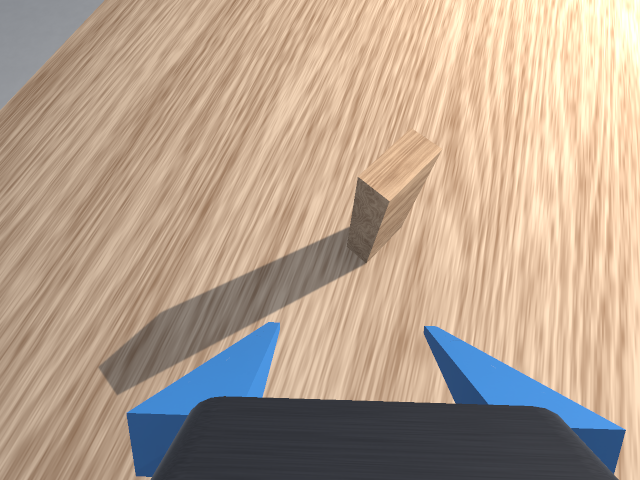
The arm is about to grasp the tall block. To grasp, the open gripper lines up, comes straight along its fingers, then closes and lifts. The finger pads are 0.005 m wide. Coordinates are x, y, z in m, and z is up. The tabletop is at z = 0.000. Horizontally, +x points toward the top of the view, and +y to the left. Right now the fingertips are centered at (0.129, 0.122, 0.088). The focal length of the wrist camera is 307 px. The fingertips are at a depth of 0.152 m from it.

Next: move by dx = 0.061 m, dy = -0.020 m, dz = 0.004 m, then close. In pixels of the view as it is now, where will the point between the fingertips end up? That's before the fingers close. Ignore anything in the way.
(382, 213)

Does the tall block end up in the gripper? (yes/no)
no
